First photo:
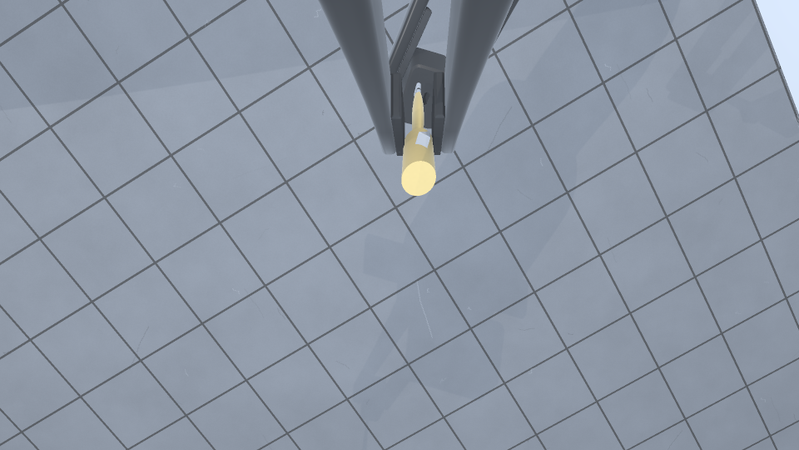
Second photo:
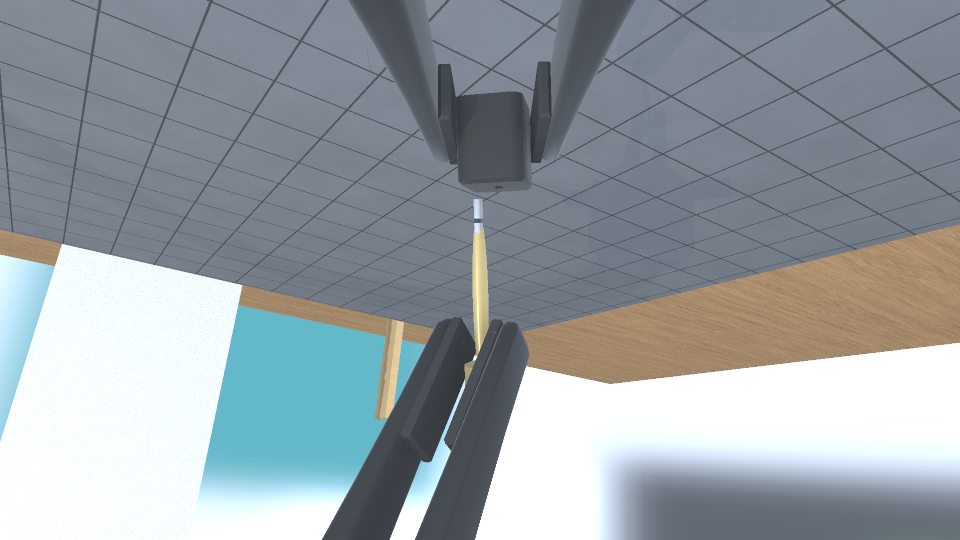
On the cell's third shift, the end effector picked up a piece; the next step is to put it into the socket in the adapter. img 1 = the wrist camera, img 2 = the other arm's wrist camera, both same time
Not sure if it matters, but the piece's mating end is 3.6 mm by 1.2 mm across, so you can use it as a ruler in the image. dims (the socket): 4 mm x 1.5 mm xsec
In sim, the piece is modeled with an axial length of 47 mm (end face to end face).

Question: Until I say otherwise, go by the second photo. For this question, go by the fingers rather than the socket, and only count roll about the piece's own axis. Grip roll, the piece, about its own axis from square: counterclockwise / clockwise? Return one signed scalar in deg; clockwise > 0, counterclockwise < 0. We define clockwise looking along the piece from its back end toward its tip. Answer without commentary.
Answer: +16
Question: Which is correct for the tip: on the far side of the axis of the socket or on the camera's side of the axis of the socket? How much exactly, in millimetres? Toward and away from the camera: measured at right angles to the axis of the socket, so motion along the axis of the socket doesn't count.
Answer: Camera's side, 2.6 mm
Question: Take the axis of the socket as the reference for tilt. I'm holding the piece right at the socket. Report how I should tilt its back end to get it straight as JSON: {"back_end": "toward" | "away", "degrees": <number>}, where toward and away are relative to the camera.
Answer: {"back_end": "toward", "degrees": 3}
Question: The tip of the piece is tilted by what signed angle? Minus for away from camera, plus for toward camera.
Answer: +3°
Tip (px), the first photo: (417, 88)
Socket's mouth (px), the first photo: (425, 98)
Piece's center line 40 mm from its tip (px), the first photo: (418, 161)
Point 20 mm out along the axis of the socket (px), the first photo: (429, 128)
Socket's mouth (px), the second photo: (498, 187)
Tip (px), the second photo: (478, 199)
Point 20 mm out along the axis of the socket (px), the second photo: (502, 290)
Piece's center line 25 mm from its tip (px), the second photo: (481, 329)
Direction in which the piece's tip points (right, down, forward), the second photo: [-0.03, -1.00, -0.07]
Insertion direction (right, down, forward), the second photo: [-0.04, -1.00, -0.02]
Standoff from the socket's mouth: 2.4 mm
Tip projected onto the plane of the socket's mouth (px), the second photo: (477, 186)
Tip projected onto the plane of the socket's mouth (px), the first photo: (417, 85)
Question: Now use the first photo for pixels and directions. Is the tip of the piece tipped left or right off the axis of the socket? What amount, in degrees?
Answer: Right, 2°
